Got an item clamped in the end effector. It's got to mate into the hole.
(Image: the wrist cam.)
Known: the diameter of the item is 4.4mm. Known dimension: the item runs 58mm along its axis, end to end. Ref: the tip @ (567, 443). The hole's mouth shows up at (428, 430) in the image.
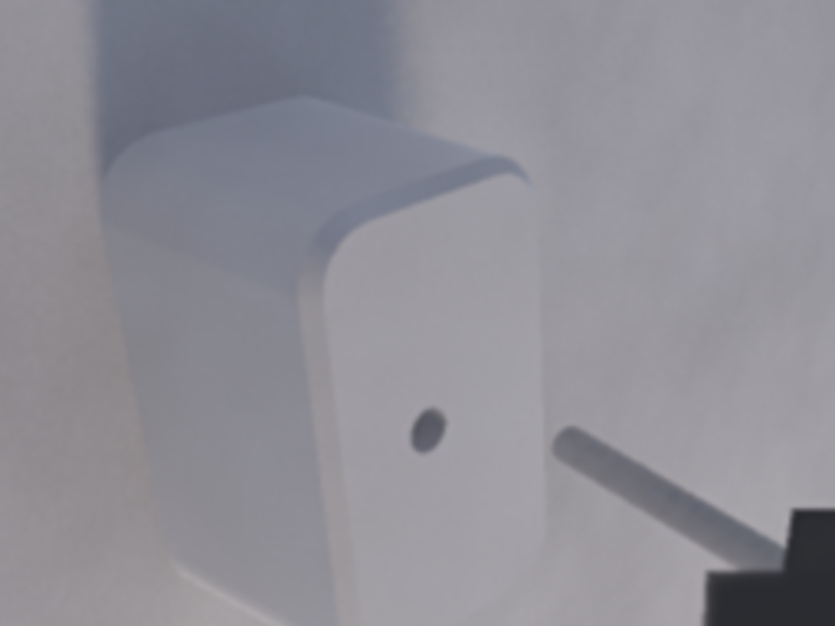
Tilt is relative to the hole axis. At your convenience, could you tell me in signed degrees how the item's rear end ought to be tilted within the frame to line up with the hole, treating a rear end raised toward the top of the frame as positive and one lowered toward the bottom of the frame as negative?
+6.3°
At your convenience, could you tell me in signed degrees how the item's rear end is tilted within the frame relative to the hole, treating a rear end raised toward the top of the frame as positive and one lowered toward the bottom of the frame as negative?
-6.3°
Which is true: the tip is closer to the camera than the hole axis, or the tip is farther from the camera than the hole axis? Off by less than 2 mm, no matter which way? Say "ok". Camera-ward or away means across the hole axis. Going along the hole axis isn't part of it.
Closer
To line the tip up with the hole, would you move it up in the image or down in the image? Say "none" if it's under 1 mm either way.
Down
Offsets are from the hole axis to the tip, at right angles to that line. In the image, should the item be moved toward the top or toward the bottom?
Bottom
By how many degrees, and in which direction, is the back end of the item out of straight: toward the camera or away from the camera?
9.6°, toward the camera
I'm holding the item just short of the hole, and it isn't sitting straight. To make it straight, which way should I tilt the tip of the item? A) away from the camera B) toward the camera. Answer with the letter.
B
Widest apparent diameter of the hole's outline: 49 px
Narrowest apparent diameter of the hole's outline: 32 px
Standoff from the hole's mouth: 22.3 mm
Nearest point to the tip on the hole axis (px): (568, 491)
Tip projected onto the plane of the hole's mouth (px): (424, 384)
